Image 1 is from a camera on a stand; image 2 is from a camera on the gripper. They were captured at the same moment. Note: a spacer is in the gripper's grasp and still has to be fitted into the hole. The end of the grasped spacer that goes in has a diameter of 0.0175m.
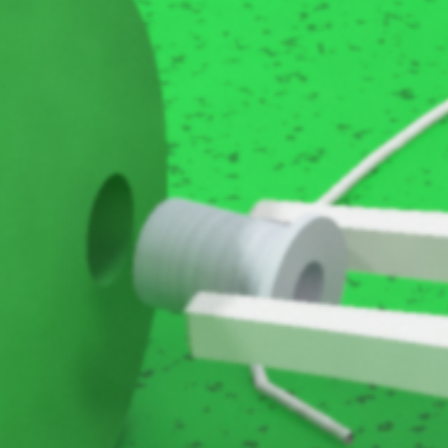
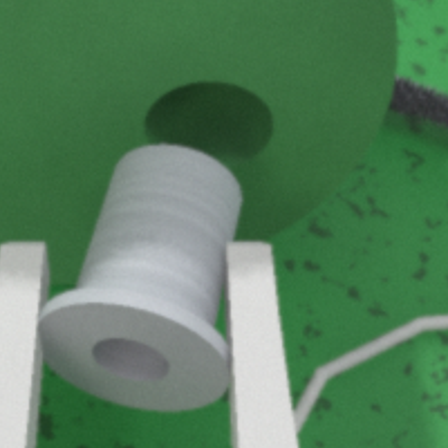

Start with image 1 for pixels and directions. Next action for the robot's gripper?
Tilt the spacer's tail end 7° toward the top of the picture and 9° to the far side, pivoting on its leading end. Move the spacer 2.4 mm toward the top of the picture and 3.7 mm to the far side. Then push it straight in.
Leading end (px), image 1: x=165, y=252
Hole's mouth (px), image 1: x=110, y=229
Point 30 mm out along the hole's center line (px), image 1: x=285, y=252
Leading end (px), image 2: x=177, y=189
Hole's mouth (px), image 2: x=208, y=127
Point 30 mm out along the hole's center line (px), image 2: x=211, y=308
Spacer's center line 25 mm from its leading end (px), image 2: x=133, y=349
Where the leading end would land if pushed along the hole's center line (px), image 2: x=177, y=127
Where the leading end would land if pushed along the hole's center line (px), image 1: x=99, y=243
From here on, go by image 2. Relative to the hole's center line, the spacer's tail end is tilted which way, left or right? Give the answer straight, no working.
Left
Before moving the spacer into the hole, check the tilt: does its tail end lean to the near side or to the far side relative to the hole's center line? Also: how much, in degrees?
0°
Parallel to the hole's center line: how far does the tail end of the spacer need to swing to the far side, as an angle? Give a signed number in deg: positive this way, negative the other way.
0
